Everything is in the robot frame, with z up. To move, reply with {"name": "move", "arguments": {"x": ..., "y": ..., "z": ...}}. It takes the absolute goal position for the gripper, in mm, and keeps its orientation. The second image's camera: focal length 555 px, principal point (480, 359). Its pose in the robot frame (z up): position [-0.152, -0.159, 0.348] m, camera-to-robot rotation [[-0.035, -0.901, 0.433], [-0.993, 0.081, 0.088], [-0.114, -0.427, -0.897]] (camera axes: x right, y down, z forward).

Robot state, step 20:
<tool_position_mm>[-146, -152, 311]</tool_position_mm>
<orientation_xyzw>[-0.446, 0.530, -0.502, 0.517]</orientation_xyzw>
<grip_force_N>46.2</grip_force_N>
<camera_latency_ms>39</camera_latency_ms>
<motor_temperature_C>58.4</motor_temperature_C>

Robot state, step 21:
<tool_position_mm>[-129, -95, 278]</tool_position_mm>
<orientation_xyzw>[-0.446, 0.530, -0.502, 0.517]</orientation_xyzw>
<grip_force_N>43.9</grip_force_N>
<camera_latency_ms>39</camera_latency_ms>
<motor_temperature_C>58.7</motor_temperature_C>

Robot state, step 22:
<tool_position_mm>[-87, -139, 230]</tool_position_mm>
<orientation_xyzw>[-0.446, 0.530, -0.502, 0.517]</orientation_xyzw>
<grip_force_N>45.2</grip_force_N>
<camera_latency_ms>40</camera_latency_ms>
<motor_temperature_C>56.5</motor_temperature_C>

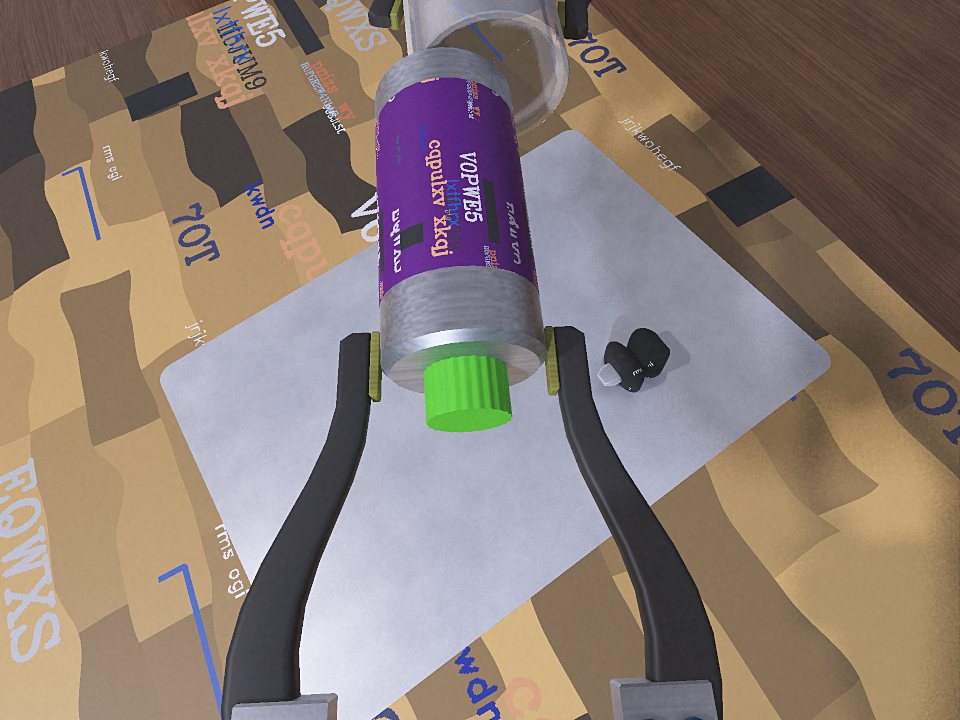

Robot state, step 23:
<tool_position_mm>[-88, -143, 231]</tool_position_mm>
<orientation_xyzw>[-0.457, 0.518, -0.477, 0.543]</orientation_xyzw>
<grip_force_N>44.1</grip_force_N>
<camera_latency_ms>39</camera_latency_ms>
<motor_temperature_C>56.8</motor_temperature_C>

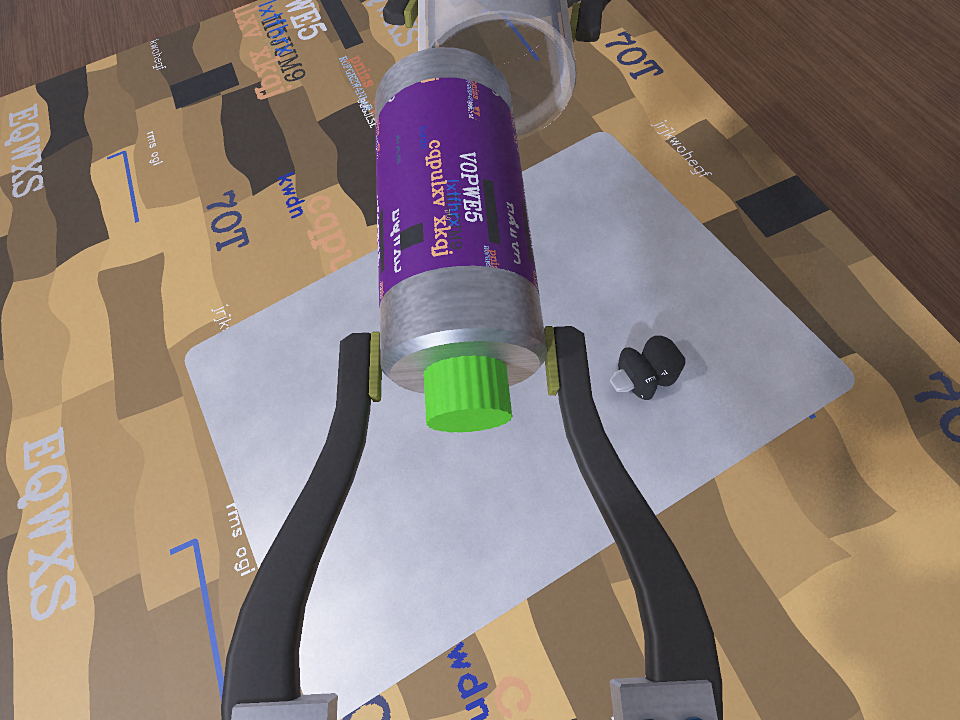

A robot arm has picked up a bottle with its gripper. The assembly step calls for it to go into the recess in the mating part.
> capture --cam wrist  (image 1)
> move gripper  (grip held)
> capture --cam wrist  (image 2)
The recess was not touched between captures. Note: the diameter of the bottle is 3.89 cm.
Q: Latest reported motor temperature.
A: 56.8 C

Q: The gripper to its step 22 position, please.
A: {"name": "move", "arguments": {"x": -87, "y": -139, "z": 230}}
